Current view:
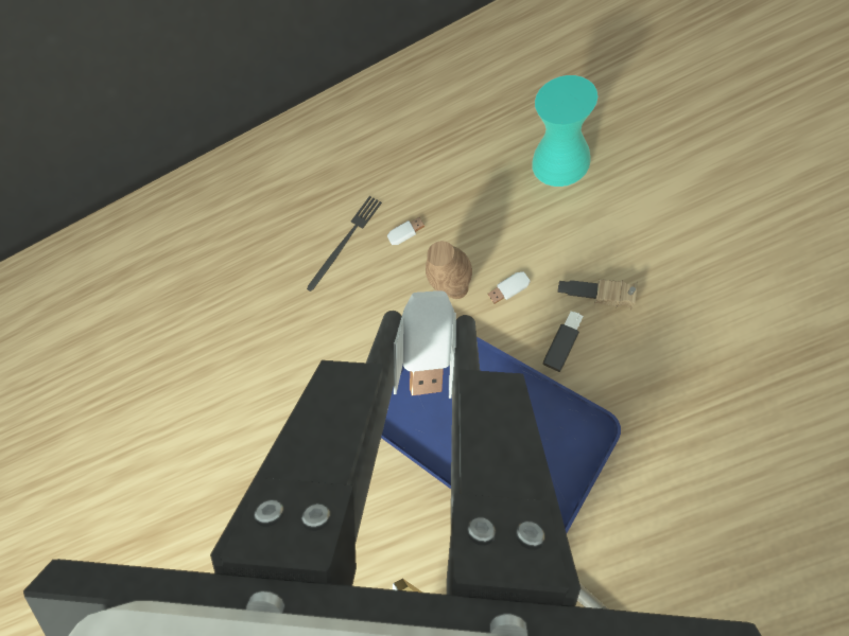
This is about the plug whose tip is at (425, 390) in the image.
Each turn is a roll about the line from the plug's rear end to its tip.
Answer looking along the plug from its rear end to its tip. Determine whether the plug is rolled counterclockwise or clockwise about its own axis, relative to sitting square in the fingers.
counterclockwise
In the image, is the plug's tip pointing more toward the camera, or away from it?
away
